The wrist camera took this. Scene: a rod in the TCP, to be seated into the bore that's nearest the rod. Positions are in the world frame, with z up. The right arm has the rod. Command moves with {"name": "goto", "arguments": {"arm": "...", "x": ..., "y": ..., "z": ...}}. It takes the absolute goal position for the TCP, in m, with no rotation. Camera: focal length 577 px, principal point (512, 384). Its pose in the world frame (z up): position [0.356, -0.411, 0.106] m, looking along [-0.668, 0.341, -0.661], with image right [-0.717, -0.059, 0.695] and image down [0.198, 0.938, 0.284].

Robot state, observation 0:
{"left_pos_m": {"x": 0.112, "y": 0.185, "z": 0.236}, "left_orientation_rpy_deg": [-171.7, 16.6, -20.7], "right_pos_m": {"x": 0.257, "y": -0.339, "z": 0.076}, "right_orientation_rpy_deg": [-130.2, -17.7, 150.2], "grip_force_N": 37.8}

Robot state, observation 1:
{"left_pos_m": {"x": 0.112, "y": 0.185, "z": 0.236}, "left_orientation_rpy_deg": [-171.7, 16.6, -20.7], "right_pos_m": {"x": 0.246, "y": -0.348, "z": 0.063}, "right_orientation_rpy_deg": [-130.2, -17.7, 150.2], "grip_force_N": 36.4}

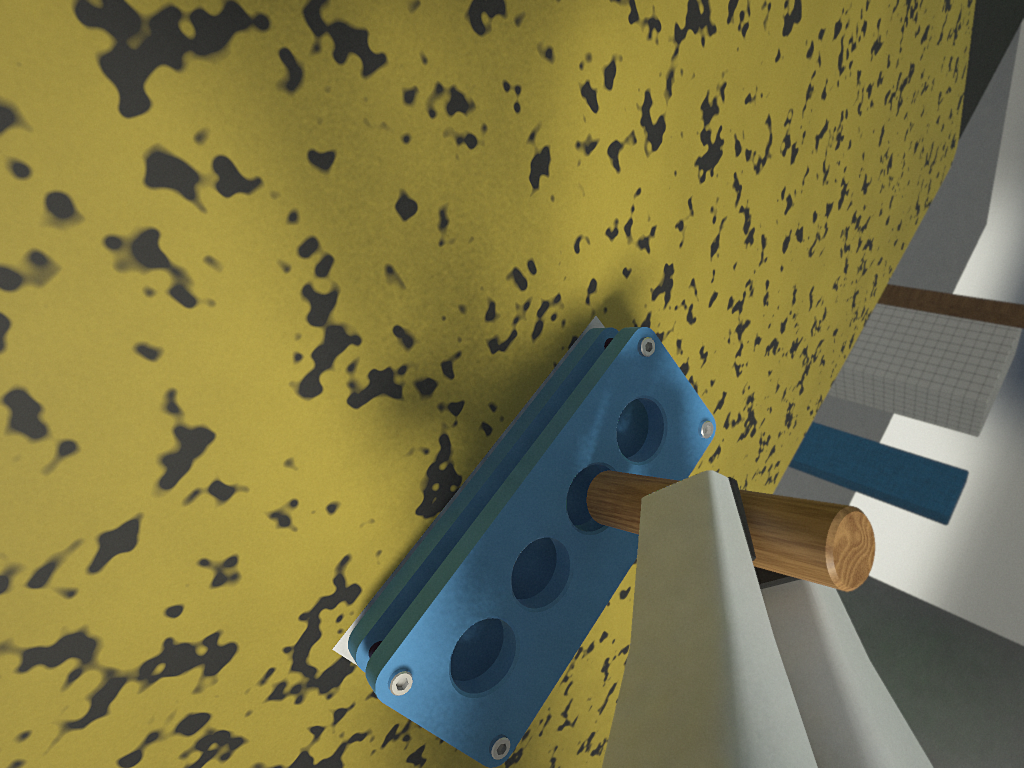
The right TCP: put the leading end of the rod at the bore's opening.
{"name": "goto", "arguments": {"arm": "right", "x": 0.247, "y": -0.347, "z": 0.061}}

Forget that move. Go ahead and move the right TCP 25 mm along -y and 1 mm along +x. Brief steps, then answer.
Now at {"x": 0.246, "y": -0.348, "z": 0.063}
Move by {"x": 0.001, "y": -0.025, "z": 0.000}
x: 0.246 + 0.001 = 0.247
y: -0.348 - 0.025 = -0.373
z: 0.063 + 0.000 = 0.063
Answer: {"name": "goto", "arguments": {"arm": "right", "x": 0.247, "y": -0.373, "z": 0.063}}

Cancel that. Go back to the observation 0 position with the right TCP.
{"name": "goto", "arguments": {"arm": "right", "x": 0.257, "y": -0.339, "z": 0.076}}

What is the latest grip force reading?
36.4 N
